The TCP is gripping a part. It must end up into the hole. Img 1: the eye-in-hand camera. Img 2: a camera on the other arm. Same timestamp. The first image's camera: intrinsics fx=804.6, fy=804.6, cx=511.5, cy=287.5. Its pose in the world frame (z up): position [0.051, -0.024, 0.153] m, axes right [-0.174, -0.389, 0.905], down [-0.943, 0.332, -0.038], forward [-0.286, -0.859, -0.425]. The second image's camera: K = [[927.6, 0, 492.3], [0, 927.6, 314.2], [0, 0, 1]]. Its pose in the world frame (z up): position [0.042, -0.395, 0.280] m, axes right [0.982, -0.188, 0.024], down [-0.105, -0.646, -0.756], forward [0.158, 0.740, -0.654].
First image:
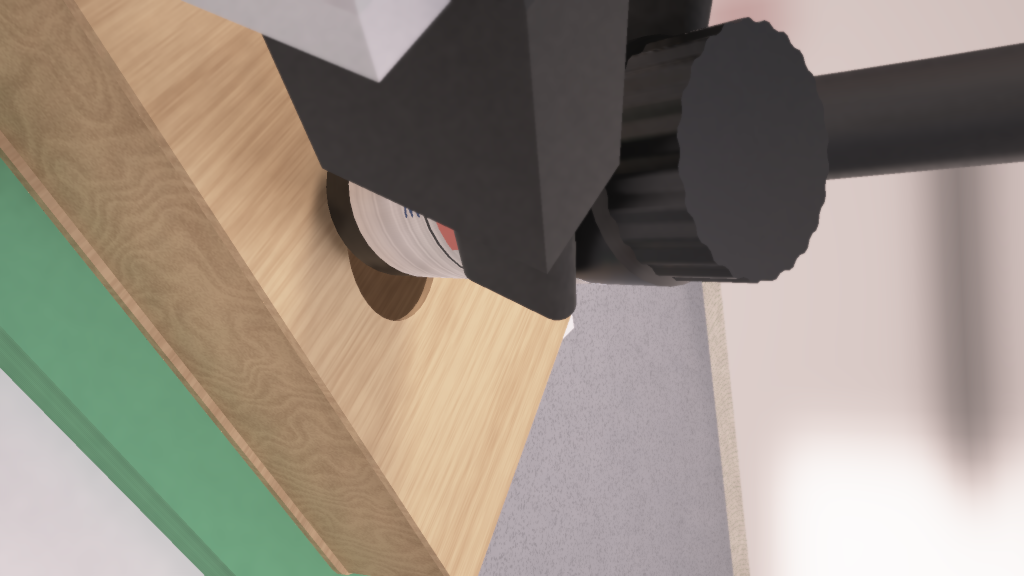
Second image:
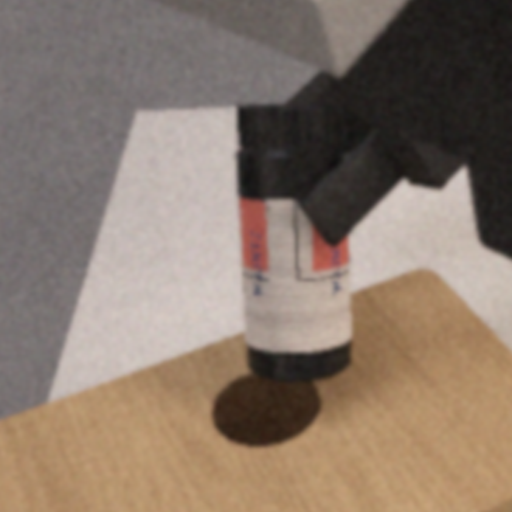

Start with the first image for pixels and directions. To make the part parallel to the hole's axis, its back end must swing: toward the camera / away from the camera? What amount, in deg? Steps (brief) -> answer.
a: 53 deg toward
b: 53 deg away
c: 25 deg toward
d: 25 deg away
If it were straight, the part would be seen about 57° from end-on
It's seen about 32° from end-on
Its back end leans 57 - 32 = 25° toward the camera, so its leading end points away from the camera
Answer: d

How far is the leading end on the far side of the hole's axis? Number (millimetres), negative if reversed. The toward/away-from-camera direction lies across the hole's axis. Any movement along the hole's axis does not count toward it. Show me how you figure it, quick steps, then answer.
The first image: leading end at [398, 192], hole at [395, 240]
The second image: leading end at [300, 367], hole at [266, 406]
Let g be the gap along the axis, d the offset away from the first image's camera, and s the offset downward in the first image
s ≈ -10.2 mm
In the first image it looks 1.4 mm out along the axis: 0.84 g + 0.55 d + 0.02 s = 1.4
In the second image it looks 10.3 mm out along the axis: 0.7 g - 0.67 d + 0.23 s = 10.3
Solving: g = 8.5 mm, d = -10.0 mm
Answer: -10.0

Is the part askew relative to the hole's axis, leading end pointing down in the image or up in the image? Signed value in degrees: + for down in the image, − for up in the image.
-1
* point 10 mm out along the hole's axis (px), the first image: [434, 237]
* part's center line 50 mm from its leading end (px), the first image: [564, 174]
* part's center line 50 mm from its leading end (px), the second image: [294, 219]
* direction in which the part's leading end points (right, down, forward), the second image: [-0.02, 0.96, 0.26]
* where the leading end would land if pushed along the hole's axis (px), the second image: [302, 385]
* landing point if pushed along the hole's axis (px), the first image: [364, 195]
